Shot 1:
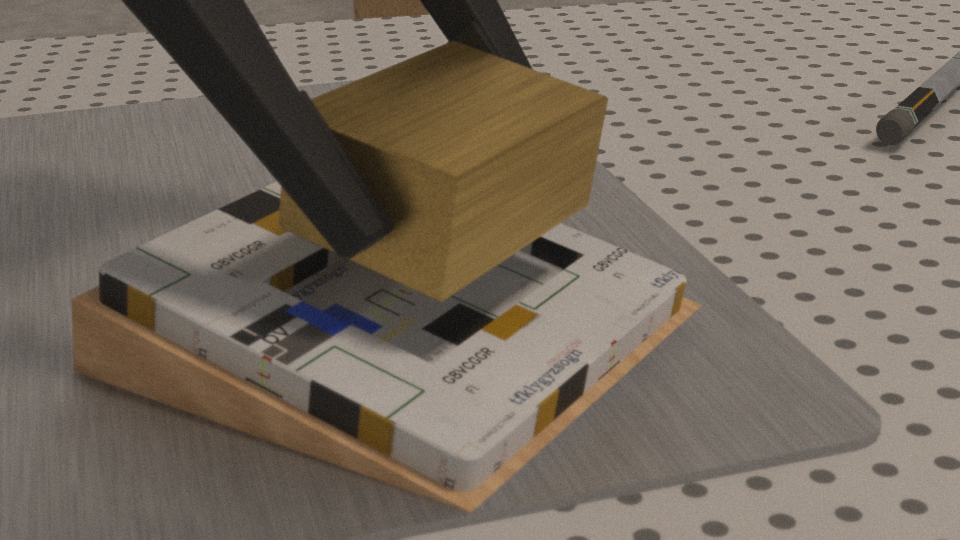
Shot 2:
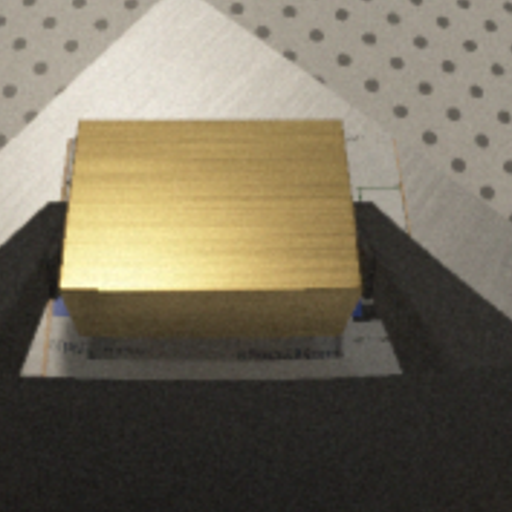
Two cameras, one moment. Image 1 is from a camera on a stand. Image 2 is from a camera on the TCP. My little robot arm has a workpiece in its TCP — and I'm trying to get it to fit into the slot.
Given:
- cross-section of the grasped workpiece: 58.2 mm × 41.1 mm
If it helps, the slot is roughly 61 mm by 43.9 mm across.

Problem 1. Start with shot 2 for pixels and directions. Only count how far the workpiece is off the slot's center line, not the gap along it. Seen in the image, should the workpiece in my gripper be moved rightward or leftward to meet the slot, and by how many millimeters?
Rightward, 1.2 mm
